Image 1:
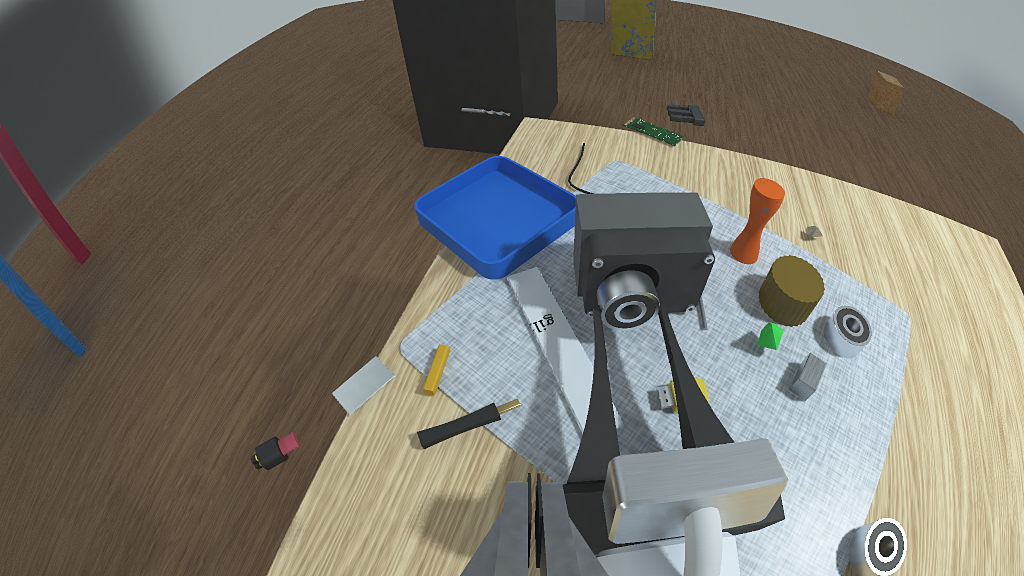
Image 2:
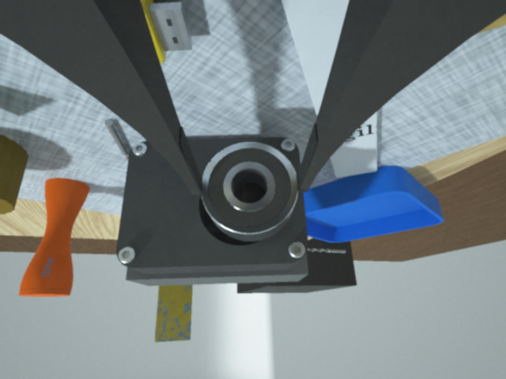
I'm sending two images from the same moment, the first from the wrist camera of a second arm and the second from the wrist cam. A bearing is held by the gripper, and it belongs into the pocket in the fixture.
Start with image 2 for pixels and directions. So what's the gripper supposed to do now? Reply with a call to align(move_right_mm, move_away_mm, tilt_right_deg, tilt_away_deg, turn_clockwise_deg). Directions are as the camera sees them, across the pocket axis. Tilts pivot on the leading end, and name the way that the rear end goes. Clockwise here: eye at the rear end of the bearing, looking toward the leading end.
align(-4.8, -0.3, 2, 3, 0)
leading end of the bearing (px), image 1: [625, 291]
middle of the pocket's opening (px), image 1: [631, 283]
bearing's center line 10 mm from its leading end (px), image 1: [628, 303]
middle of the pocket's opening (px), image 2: [240, 204]
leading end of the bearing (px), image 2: [250, 198]
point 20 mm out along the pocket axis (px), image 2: [238, 187]
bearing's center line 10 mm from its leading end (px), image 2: [250, 191]
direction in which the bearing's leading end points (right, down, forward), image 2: [0.03, 0.32, 0.95]
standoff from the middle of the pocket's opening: 0.59 cm
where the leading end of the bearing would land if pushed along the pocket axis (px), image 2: [250, 202]
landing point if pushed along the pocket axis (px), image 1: [623, 284]

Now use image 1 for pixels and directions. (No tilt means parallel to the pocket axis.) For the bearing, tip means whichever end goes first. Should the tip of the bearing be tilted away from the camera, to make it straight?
No
